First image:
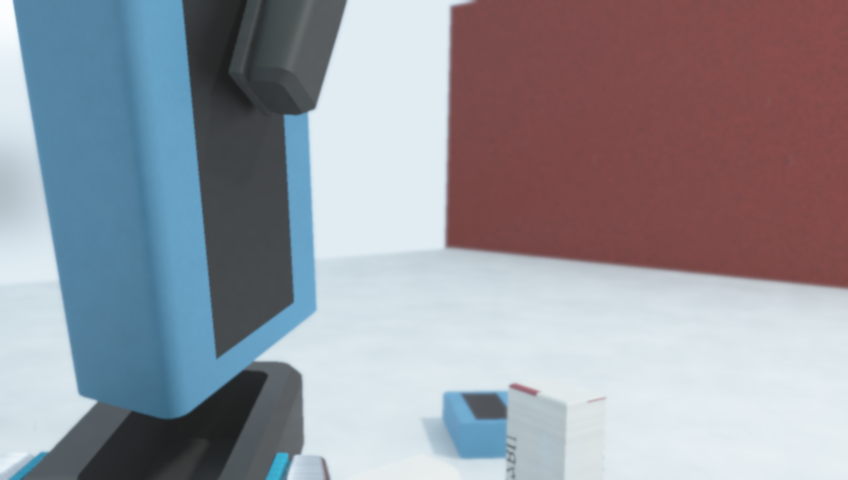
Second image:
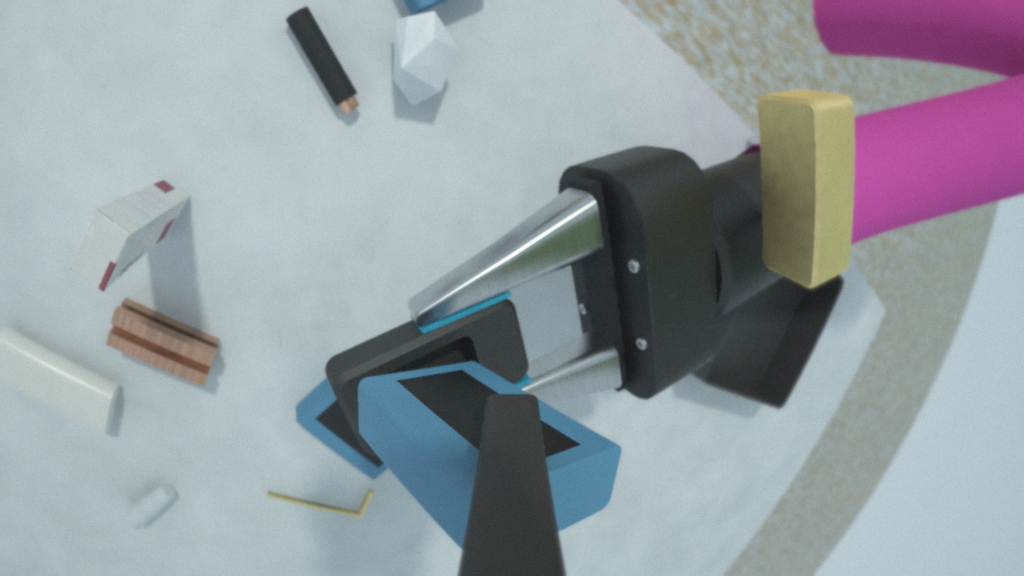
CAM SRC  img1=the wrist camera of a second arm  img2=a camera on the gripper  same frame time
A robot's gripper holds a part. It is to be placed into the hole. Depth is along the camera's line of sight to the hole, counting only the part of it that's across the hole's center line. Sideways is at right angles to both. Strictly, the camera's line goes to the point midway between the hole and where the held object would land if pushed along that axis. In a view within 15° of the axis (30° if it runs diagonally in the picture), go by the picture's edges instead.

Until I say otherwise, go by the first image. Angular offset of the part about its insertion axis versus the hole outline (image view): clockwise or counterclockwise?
clockwise
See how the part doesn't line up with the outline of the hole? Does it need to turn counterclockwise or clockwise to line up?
counterclockwise
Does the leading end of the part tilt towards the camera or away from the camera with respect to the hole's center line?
away
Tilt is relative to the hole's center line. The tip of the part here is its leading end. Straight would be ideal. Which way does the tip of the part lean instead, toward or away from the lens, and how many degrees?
Away from the lens, 7°
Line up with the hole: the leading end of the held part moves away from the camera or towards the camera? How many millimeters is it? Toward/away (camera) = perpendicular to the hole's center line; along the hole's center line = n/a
3.2 mm towards
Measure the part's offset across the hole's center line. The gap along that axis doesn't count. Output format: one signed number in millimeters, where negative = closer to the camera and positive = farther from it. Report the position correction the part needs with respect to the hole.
-3.2
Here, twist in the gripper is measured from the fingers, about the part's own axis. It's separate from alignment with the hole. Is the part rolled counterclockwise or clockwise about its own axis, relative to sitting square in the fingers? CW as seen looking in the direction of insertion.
clockwise
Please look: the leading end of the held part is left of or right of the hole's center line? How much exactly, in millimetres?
4.6 mm right
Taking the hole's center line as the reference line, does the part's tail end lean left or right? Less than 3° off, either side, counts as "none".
none
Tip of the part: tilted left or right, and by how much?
Right by 2°
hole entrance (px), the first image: [186, 419]
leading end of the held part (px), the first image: [210, 344]
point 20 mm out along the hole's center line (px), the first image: [179, 304]
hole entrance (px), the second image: [423, 384]
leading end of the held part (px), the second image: [421, 398]
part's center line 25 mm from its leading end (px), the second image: [464, 433]
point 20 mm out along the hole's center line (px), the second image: [447, 413]
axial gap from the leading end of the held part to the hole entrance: 11.5 mm
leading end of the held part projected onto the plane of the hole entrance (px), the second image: [408, 382]
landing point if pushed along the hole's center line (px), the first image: [213, 407]
